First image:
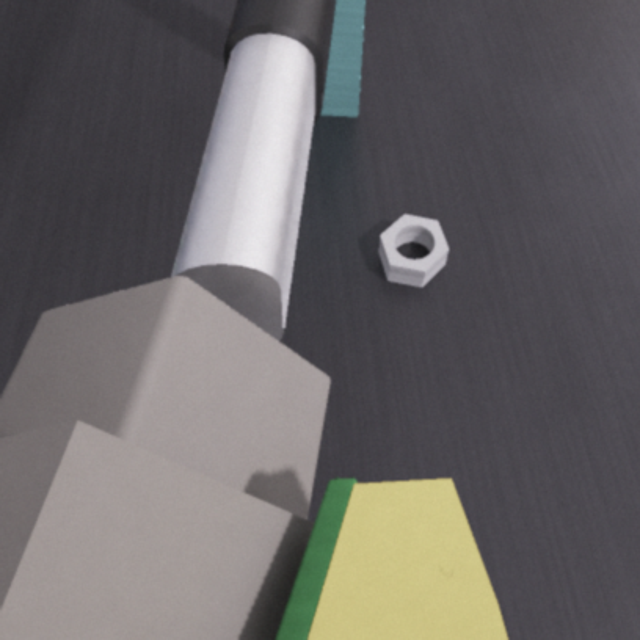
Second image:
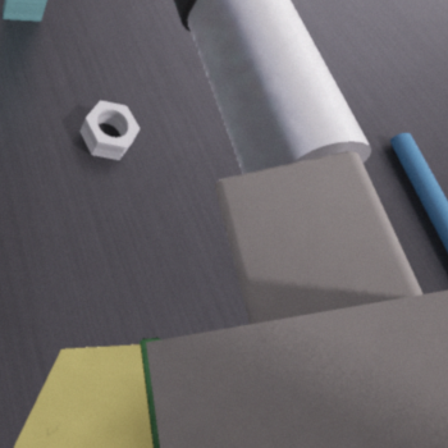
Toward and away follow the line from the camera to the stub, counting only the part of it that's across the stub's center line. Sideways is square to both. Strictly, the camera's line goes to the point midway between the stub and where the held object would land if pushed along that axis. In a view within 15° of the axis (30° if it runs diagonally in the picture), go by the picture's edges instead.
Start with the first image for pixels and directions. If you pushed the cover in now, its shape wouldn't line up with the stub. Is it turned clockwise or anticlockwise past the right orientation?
It's turned anticlockwise past it.
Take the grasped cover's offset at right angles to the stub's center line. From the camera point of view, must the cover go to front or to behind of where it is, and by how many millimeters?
To front, 2 mm
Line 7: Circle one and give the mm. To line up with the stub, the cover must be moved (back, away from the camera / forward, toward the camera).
Forward, toward the camera, 2 mm
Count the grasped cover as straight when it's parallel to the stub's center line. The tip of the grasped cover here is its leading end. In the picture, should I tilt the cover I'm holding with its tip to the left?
Yes
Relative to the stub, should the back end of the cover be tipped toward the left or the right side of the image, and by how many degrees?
Toward the right side, 4 degrees
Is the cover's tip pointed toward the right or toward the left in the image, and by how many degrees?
Toward the right, 4°
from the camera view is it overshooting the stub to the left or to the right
to the left
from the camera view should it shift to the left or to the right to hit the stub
to the right
